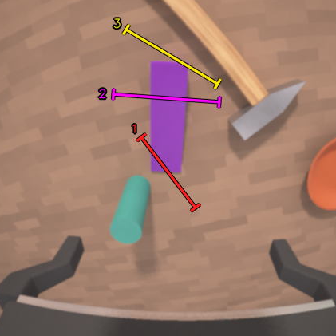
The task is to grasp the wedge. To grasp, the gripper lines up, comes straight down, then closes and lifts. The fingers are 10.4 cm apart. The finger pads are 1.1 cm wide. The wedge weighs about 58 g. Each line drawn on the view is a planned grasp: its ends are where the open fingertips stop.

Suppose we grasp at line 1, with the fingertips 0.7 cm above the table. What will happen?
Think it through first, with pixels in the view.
Open fingertips: (141, 137) and (195, 207)
Way in: clear.
The fingers overlap it by 0.4 cm from their tips.
They only catch its edge, so the first finger pushes it aside.
Answer: A finger catches its edge, and pushes it aside.
